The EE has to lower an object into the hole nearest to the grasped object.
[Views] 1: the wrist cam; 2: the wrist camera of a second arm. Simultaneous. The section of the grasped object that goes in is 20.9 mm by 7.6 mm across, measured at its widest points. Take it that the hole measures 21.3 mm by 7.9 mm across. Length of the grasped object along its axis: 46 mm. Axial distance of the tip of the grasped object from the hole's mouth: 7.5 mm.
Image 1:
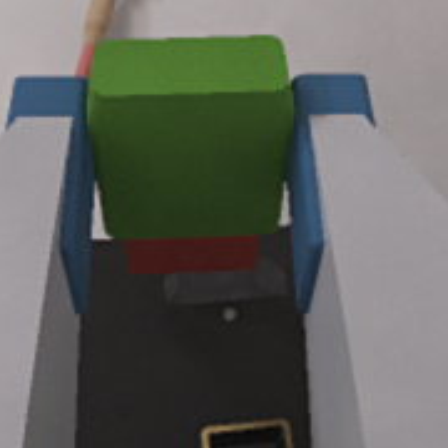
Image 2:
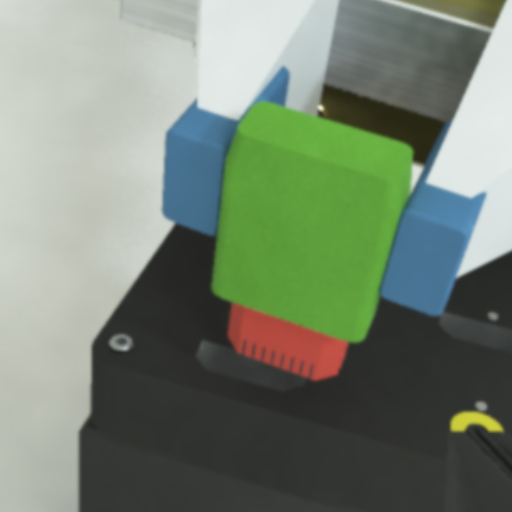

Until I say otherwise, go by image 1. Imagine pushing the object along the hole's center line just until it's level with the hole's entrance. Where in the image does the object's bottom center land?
[189, 270]
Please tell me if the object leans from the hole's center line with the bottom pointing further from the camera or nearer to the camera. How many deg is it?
Nearer, 6.9°
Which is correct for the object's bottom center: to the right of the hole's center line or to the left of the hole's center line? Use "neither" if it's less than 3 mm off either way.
Left
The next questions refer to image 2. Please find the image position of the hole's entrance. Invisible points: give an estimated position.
[250, 367]
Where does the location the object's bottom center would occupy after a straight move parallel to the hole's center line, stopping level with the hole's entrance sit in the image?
[277, 383]
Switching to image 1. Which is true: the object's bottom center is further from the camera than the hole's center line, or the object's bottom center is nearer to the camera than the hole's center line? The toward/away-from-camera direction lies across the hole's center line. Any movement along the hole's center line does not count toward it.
Further
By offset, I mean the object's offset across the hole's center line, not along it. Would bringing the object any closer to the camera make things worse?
No
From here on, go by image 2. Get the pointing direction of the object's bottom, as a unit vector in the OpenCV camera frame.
[-0.10, 0.69, 0.72]
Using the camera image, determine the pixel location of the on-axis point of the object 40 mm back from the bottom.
[318, 174]
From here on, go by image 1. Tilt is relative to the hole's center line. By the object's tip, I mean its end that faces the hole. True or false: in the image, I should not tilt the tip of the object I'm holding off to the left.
False
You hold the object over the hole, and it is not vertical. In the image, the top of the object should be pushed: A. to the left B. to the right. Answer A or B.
B
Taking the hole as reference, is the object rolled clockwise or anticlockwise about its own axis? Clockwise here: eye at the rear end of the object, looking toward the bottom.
Clockwise
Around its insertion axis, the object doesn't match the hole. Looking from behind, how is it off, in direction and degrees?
Clockwise by 3.9°
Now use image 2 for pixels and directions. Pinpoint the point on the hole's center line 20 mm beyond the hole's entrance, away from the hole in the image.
[263, 281]
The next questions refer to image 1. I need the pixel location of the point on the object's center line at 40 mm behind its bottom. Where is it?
[190, 96]
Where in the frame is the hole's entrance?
[224, 279]
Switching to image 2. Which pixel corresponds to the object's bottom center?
[283, 352]
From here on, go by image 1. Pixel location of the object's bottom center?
[191, 253]
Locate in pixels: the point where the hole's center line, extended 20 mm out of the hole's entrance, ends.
[234, 231]
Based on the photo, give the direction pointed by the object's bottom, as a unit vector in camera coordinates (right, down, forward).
[0.00, 0.74, 0.67]
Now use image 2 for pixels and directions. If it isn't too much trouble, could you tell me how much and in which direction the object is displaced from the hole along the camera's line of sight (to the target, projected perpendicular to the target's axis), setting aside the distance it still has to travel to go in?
3.2 mm toward the camera
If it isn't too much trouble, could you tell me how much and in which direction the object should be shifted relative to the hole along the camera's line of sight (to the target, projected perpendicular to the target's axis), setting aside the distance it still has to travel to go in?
3.2 mm away from the camera
